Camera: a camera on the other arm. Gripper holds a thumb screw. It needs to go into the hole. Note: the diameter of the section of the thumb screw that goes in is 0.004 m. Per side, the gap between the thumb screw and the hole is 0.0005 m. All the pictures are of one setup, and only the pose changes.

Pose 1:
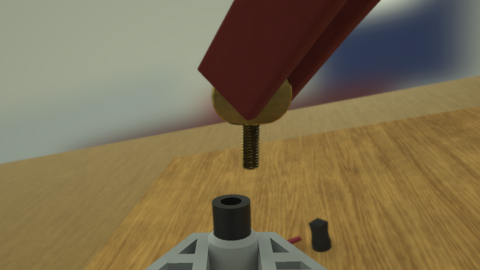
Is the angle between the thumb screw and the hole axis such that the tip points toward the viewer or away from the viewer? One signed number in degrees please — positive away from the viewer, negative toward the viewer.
2

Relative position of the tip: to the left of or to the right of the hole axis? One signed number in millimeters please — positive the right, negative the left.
5
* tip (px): (250, 167)
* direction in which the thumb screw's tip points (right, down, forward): [0.01, 0.93, 0.36]

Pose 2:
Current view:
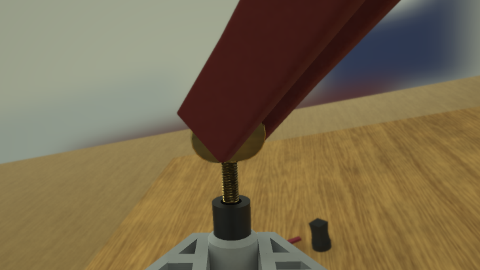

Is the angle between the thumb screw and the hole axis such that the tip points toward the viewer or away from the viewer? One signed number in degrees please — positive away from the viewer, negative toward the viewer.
0

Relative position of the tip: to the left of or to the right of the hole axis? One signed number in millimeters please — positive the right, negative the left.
0
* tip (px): (231, 200)
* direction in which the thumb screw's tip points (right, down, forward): [0.05, 0.94, 0.33]

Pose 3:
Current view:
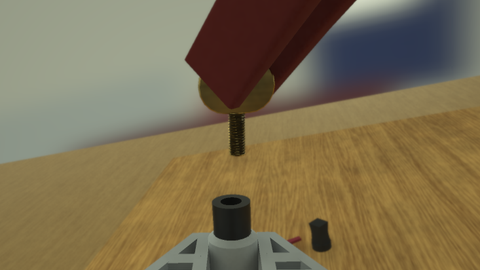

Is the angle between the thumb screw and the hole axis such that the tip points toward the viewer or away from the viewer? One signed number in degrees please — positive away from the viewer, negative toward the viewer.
2

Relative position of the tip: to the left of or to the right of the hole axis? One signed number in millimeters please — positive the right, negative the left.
2
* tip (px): (237, 154)
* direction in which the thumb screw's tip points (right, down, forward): [0.02, 0.93, 0.37]

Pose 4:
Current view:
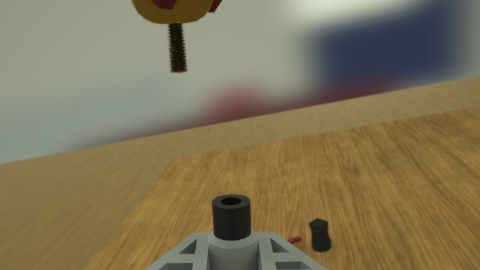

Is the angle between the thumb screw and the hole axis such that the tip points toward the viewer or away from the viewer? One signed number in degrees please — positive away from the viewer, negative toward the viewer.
5

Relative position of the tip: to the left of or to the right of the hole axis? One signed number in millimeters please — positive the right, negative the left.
-10
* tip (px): (179, 71)
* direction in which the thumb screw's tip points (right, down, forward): [0.04, 0.91, 0.41]

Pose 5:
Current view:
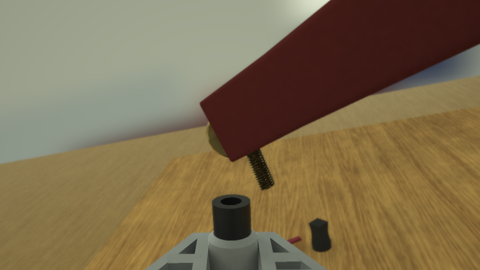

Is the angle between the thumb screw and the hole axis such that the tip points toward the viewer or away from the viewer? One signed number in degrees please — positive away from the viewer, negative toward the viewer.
-1

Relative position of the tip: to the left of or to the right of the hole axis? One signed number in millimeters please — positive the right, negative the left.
9
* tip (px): (267, 186)
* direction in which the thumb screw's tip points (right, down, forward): [0.40, 0.88, 0.27]

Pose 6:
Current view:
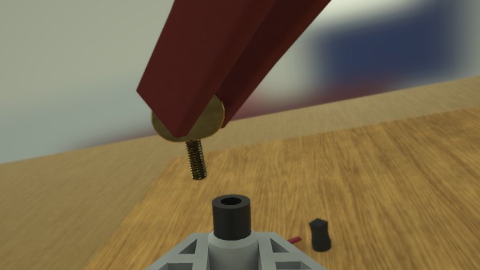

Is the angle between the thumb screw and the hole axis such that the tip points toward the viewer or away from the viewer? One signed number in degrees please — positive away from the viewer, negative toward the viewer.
3

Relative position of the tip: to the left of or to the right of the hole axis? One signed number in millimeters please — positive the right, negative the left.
-7
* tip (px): (199, 177)
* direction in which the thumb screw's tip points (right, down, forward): [0.15, 0.91, 0.37]

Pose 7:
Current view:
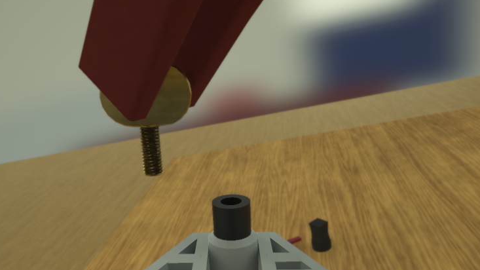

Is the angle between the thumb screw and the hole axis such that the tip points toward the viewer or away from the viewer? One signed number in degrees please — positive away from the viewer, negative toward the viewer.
1

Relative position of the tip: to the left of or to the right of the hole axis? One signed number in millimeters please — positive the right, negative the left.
-16
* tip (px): (153, 173)
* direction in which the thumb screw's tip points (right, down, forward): [0.02, 0.94, 0.35]

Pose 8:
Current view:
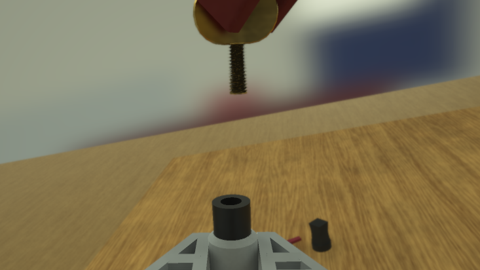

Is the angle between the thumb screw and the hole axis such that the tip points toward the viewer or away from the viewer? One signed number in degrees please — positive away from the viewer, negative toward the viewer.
0

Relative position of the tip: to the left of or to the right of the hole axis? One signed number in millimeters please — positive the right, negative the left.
3
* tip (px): (238, 93)
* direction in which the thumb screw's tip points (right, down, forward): [0.05, 0.94, 0.33]
